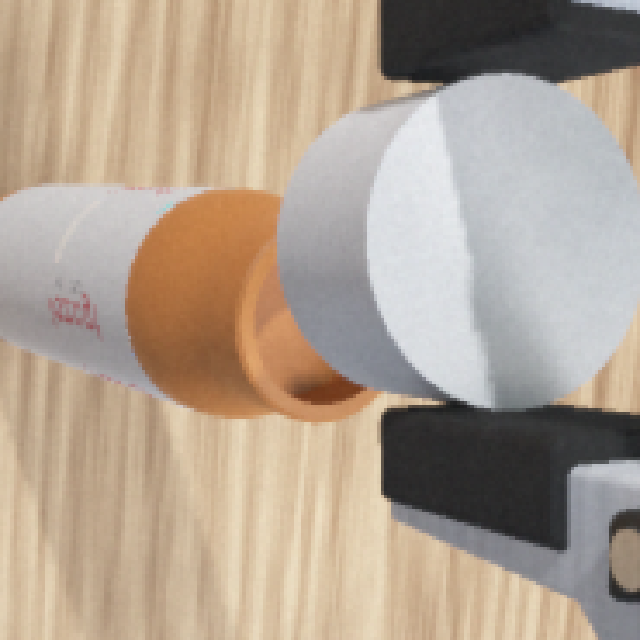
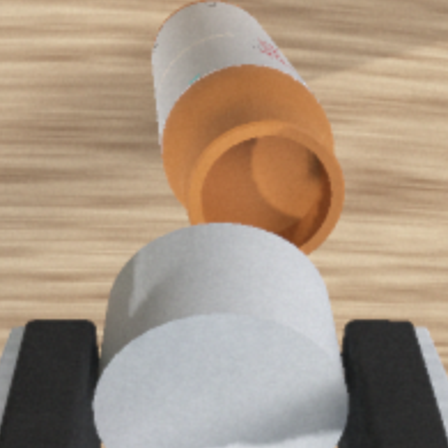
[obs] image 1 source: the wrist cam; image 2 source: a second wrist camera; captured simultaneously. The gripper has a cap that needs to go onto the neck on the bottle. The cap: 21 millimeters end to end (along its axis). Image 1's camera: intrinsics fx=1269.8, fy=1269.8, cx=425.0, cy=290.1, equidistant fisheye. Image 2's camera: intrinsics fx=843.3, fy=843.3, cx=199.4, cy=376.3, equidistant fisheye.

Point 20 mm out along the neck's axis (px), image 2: (285, 248)
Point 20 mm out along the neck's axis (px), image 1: (420, 335)
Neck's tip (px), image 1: (329, 319)
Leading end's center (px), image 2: (218, 317)
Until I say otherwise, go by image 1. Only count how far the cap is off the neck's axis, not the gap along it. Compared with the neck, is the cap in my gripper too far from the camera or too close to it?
It's too close to the camera.
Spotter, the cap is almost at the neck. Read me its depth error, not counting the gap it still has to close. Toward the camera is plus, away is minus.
+8.4 mm
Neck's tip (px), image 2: (266, 198)
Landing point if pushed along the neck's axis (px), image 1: (284, 236)
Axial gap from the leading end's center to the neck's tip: 27.4 mm
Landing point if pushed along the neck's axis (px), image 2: (203, 238)
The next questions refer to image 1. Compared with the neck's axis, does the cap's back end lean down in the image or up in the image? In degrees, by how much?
Up, 3.4°
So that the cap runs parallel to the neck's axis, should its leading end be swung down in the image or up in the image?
Up
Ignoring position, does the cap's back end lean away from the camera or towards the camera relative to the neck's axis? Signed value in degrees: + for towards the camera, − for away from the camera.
+7.3
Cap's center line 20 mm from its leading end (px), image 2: (221, 413)
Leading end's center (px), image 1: (411, 247)
